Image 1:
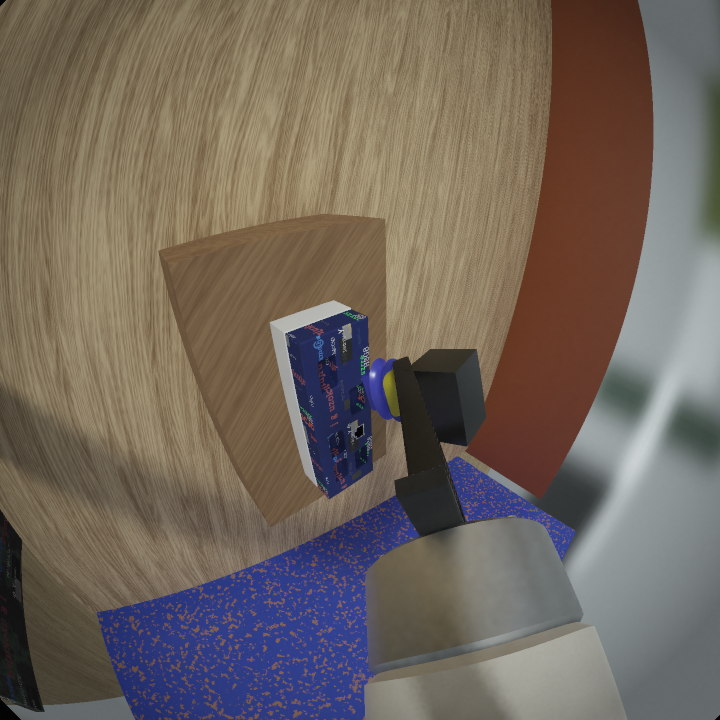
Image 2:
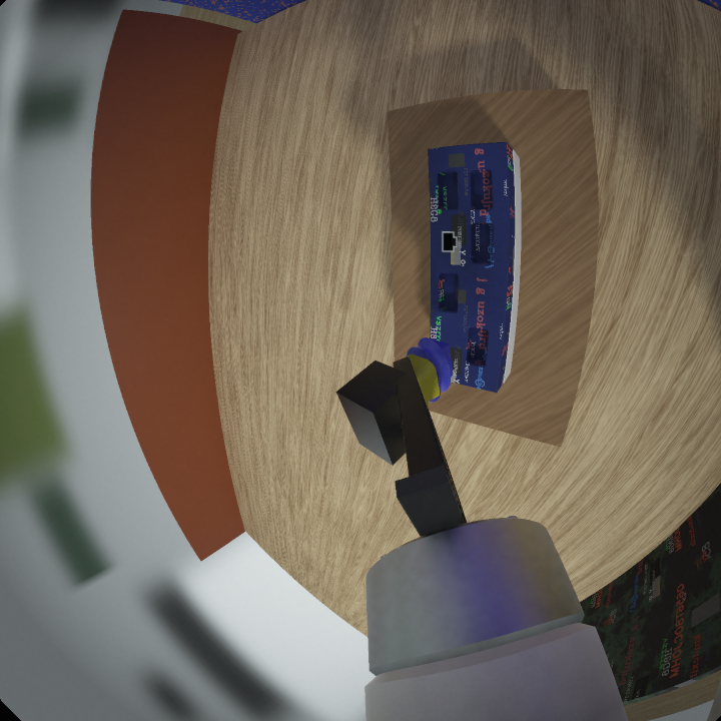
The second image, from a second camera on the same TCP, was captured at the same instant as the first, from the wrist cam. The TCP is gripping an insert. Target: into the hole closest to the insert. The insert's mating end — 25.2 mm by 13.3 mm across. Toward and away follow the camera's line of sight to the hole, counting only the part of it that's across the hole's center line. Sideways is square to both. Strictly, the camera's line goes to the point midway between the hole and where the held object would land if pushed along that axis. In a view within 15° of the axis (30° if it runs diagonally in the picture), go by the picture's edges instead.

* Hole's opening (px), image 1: (329, 374)
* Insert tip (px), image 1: (372, 388)
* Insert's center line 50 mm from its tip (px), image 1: (442, 395)
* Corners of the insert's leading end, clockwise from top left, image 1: (360, 376), (373, 367), (383, 399), (371, 409)
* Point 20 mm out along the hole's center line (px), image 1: (347, 388)
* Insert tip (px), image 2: (442, 357)
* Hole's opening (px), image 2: (476, 347)
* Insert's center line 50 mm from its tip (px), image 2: (388, 408)
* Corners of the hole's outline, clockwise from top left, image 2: (468, 327), (487, 330), (484, 366), (465, 362)
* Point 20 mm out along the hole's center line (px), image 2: (466, 356)
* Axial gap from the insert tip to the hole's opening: 30.6 mm
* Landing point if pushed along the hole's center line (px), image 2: (460, 343)
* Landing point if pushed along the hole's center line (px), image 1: (343, 368)
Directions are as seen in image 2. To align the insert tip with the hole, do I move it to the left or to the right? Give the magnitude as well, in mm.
Right, 11.9 mm
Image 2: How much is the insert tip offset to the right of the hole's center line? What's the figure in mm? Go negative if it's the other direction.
-11.9
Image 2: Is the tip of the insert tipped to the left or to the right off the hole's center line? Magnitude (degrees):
Right, 10°
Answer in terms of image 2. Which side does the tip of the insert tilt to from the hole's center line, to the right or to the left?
Right
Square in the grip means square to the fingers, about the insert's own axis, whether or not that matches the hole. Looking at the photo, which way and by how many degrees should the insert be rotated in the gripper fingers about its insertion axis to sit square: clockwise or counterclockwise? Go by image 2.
counterclockwise, 10°
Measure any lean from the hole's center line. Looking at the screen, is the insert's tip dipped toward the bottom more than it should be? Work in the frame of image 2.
No
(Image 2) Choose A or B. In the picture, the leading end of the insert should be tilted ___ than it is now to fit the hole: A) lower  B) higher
A
